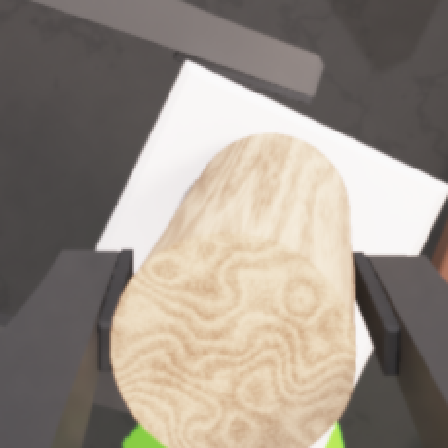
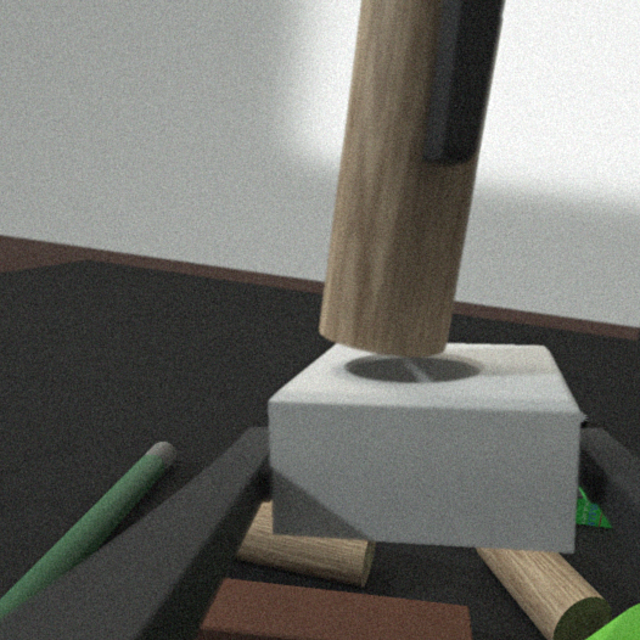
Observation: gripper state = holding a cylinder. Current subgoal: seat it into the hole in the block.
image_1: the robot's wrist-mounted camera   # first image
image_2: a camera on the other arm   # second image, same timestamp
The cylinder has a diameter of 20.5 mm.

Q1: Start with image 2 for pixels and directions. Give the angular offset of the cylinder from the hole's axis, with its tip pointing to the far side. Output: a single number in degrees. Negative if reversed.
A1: 4.0
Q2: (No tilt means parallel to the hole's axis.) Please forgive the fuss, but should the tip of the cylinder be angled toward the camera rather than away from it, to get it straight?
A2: Yes
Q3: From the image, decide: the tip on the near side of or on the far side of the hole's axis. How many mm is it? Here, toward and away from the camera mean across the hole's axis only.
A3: far side, 0.6 mm
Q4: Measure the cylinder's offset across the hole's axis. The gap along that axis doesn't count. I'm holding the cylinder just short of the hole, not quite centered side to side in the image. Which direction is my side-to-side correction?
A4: Rightward.
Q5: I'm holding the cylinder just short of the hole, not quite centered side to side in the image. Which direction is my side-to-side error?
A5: Leftward.
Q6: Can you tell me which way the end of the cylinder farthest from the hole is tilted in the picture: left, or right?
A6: Right
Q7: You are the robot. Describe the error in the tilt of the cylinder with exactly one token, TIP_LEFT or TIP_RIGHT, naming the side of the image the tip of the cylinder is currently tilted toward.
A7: TIP_LEFT
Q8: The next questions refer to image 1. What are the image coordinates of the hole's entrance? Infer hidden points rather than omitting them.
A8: x=253, y=240
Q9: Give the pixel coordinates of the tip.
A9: x=270, y=209
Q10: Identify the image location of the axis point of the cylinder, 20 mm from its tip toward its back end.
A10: x=258, y=253
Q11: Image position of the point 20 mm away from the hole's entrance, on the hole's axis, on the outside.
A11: x=258, y=266
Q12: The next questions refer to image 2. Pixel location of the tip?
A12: x=383, y=337
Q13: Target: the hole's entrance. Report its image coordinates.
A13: x=414, y=365
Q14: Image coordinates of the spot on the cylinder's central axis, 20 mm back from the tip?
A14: x=401, y=212
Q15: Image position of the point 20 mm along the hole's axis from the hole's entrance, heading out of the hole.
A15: x=415, y=240
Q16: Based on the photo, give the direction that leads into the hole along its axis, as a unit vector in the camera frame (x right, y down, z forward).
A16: [0.00, 0.99, 0.16]
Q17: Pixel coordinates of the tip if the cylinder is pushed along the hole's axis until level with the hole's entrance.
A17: x=383, y=365
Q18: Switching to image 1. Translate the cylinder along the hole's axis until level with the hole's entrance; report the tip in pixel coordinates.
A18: x=269, y=205
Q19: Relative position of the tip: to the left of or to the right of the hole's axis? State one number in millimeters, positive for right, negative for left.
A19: 2.1
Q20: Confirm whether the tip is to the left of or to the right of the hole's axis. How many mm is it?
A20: right, 2.1 mm
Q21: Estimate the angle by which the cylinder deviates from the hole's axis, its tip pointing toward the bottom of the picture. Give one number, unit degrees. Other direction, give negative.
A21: -7.0
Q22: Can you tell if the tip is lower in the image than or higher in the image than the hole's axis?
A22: higher
